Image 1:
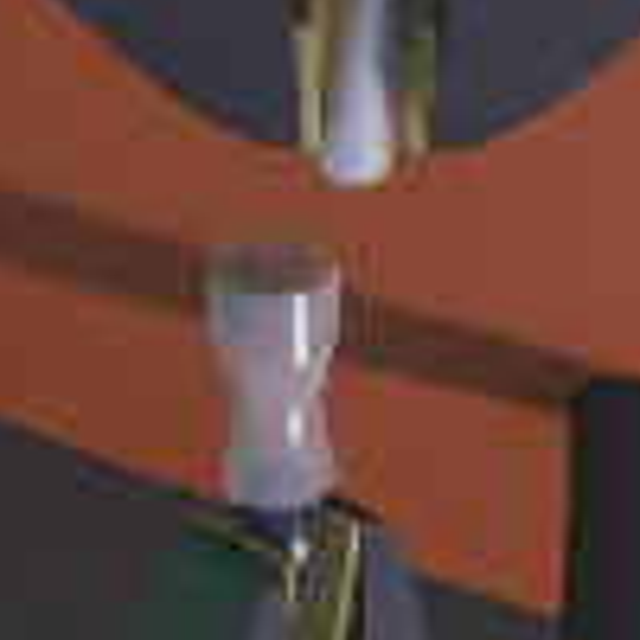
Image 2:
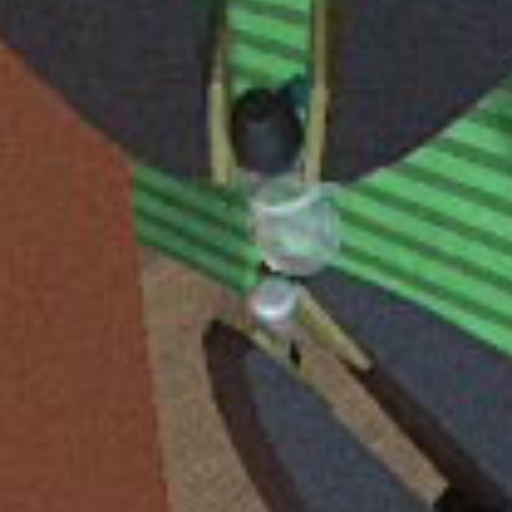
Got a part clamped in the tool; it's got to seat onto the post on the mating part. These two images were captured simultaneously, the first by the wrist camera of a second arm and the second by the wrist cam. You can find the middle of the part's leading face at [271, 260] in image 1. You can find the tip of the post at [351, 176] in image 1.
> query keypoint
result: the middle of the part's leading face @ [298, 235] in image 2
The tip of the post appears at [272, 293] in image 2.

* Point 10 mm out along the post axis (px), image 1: [342, 258]
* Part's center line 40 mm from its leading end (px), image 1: [281, 527]
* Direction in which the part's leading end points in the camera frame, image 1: [0.01, -0.88, -0.48]
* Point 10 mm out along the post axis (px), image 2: [273, 274]
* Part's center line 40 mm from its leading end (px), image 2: [266, 134]
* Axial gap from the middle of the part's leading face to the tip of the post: 11.5 mm
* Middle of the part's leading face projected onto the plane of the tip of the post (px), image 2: [296, 259]
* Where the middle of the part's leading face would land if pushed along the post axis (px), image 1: [280, 167]
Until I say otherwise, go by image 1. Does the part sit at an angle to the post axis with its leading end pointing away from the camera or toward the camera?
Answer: Toward
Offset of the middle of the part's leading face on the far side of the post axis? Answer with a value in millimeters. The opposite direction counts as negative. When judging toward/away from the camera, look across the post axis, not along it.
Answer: +0.7
